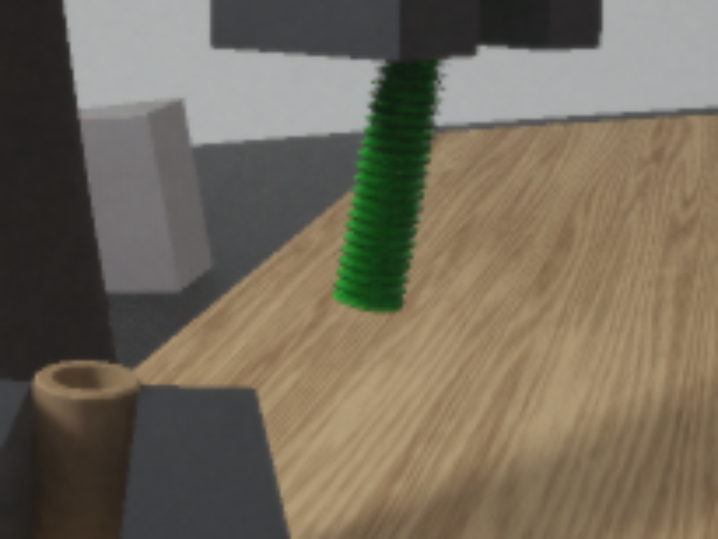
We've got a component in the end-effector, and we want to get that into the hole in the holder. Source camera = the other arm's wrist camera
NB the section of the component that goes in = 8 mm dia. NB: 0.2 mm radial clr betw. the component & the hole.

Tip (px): (366,302)
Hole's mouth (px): (88,377)
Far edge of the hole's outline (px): (92,365)
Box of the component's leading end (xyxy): [331, 291, 402, 314]
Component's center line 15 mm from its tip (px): (393,165)
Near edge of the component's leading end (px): (370,312)
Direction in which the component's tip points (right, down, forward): [-0.15, 0.96, 0.23]
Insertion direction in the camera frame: [-0.05, 0.97, 0.24]
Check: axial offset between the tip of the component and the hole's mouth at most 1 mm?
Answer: No
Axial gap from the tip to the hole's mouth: 12.3 mm
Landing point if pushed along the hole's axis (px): (356,410)
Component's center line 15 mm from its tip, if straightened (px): (379,164)
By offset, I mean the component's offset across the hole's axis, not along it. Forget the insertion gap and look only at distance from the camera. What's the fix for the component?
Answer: Move it away from the camera.
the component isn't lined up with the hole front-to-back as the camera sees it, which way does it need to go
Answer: back, away from the camera
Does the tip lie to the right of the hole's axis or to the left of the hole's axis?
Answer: Right
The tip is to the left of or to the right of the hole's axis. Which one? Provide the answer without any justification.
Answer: Right
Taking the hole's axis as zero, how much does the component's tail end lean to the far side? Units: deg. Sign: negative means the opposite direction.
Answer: 0
